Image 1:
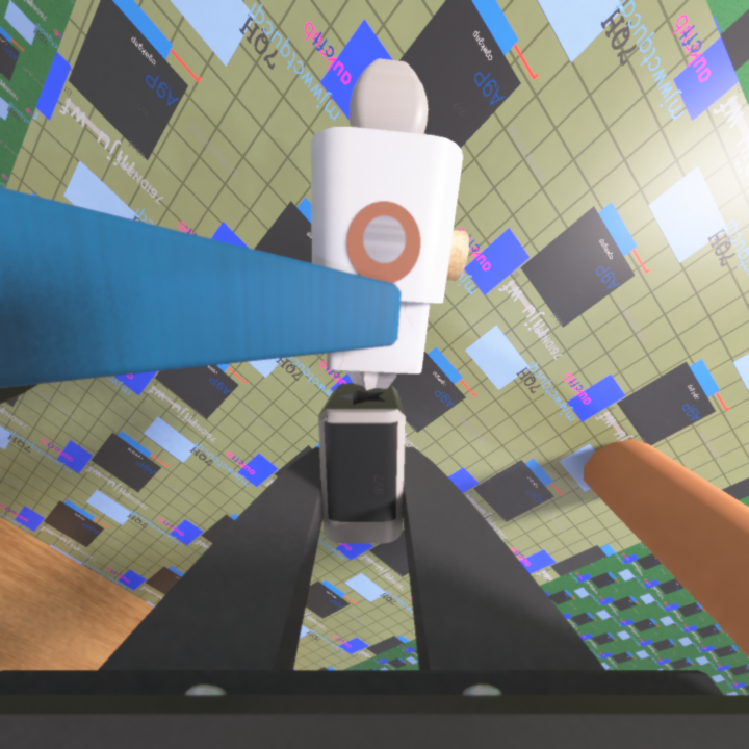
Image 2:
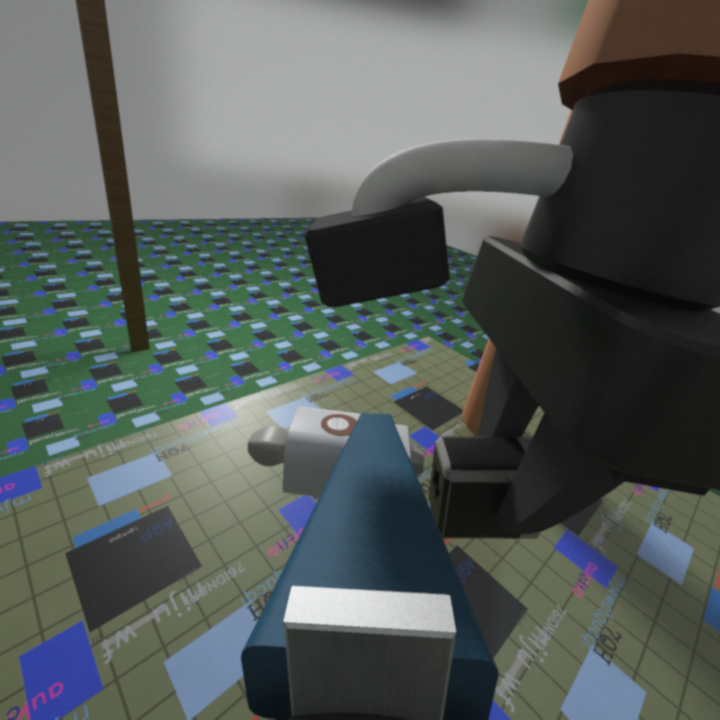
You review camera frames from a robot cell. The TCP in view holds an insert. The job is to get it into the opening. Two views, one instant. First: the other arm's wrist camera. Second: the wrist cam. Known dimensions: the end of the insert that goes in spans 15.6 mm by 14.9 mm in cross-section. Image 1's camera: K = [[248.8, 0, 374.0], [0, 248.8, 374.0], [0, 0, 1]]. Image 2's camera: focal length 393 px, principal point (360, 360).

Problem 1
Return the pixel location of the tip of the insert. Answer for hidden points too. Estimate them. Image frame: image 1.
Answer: (371, 384)
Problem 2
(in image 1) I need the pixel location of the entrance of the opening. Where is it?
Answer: (363, 396)
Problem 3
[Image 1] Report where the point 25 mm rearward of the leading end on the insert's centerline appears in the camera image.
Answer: (376, 299)
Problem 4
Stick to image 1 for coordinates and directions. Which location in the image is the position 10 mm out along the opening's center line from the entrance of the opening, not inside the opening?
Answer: (363, 367)
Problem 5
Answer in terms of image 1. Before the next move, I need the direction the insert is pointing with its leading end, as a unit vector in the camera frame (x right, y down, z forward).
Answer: [-0.06, 0.95, 0.30]
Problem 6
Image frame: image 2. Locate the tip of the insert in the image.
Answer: (422, 464)
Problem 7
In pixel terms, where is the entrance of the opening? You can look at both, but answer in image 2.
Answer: (436, 482)
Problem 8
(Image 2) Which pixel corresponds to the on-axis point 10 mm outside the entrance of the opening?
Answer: (412, 482)
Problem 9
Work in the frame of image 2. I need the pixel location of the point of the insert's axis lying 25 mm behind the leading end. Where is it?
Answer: (363, 456)
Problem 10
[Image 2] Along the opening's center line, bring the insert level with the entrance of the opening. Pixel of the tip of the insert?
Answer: (436, 464)
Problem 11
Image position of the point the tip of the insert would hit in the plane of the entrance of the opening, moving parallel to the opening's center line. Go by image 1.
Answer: (371, 403)
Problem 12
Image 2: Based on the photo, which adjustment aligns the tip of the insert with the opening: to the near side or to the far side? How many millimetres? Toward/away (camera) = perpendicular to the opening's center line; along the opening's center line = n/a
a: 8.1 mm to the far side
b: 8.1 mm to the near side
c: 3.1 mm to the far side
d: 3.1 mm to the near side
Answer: c
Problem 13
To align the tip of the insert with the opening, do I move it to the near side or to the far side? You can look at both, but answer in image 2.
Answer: far side
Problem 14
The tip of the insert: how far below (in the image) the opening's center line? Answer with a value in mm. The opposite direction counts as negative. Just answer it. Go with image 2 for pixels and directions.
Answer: -7.6
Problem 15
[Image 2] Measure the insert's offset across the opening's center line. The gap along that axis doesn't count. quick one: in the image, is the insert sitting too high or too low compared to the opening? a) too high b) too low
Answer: a
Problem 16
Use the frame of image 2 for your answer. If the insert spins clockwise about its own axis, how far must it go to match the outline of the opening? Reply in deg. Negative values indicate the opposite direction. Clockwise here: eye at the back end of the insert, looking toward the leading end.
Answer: +3
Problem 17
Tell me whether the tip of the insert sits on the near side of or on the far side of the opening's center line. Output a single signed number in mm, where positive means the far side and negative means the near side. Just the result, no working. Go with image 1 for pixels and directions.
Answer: -7.8
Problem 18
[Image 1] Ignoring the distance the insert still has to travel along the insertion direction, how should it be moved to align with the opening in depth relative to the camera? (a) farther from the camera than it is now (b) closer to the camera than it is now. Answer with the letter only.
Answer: a
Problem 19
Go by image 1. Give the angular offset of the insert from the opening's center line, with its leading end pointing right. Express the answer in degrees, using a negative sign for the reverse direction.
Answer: -3
